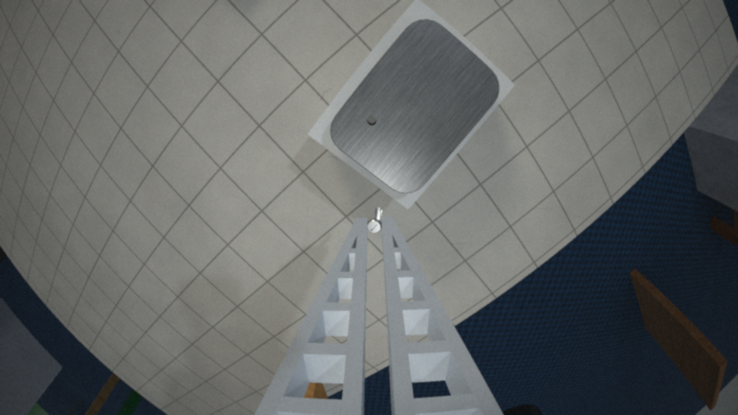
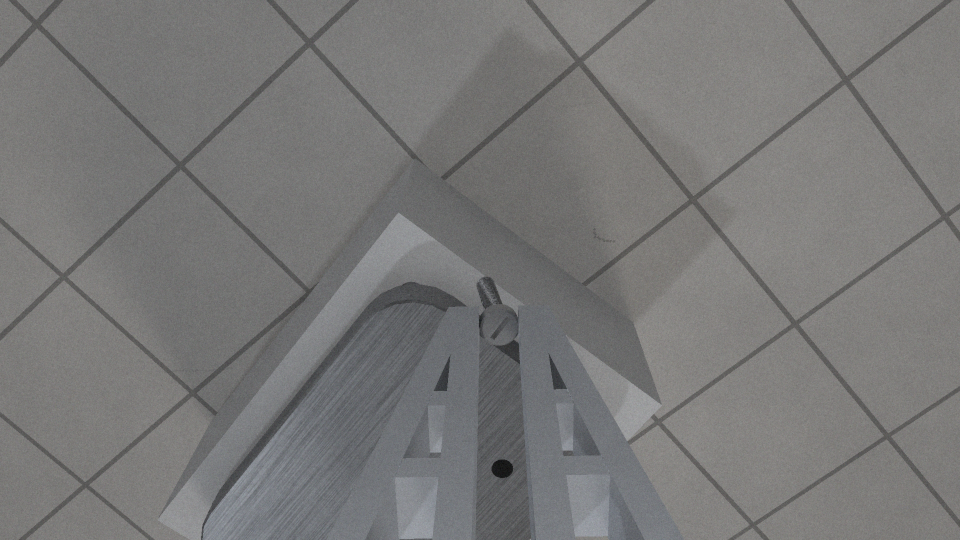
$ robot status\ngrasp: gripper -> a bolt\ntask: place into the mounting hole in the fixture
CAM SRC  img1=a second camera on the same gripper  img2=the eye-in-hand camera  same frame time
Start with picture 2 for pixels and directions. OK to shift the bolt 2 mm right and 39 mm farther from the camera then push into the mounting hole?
No. Swing the bolt's rear end 7° left, pivoting on its tip. Then make that move, and guide it straight in.
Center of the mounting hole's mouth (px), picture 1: [371, 120]
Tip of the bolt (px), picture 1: [378, 210]
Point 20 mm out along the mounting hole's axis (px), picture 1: [371, 127]
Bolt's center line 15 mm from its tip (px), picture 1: [374, 224]
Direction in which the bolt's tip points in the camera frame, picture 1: [0.13, -0.38, 0.92]
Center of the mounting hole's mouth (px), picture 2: [502, 468]
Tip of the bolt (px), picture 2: [485, 284]
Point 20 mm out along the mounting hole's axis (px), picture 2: [503, 538]
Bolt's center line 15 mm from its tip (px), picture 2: [498, 322]
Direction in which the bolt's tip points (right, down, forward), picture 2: [-0.12, -0.35, 0.93]
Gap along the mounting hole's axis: 7 mm
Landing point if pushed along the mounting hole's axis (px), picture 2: [485, 269]
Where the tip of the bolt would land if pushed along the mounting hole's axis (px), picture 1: [378, 204]
